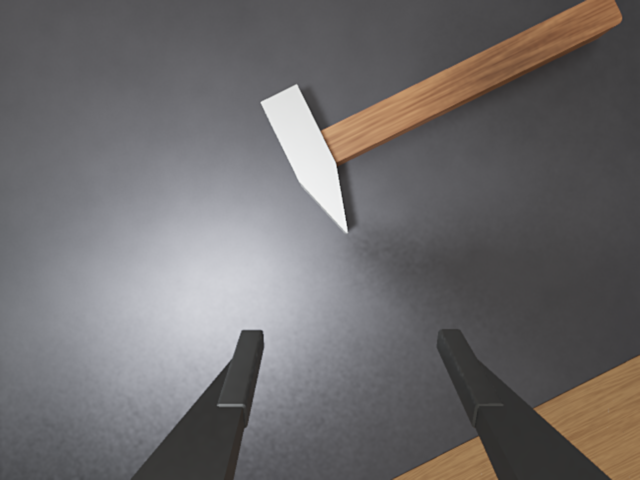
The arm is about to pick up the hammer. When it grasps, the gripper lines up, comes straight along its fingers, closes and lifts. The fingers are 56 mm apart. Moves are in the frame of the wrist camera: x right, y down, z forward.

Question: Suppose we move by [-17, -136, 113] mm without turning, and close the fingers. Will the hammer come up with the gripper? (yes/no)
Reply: no

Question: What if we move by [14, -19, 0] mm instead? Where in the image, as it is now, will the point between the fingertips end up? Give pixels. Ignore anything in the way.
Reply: [392, 279]

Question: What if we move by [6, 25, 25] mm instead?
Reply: [361, 387]

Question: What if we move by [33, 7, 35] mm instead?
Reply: [424, 333]

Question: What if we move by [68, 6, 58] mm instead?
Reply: [486, 321]
